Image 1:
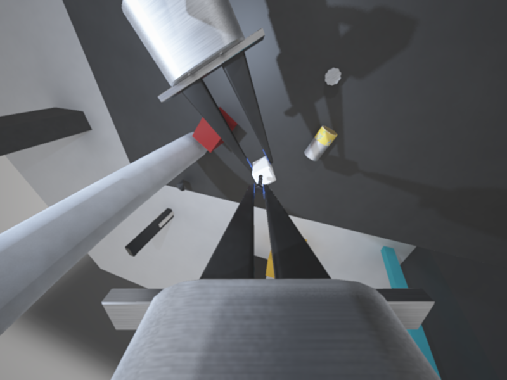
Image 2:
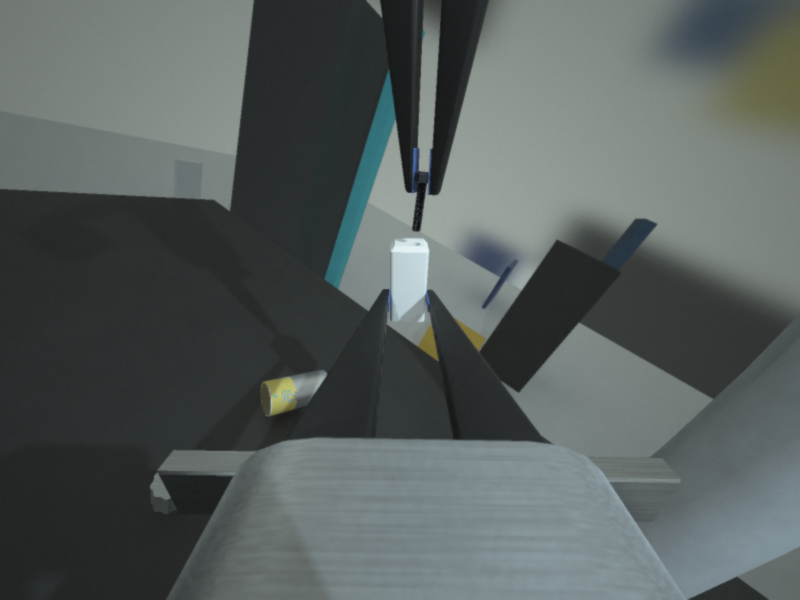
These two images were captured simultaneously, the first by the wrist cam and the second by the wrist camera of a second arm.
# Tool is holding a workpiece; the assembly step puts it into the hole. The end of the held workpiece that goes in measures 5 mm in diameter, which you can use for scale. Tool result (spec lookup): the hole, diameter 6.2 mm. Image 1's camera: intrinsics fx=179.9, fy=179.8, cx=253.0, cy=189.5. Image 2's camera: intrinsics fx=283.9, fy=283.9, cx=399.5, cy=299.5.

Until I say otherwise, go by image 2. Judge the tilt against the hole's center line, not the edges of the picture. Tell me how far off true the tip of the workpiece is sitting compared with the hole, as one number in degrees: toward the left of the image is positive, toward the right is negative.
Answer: 5°
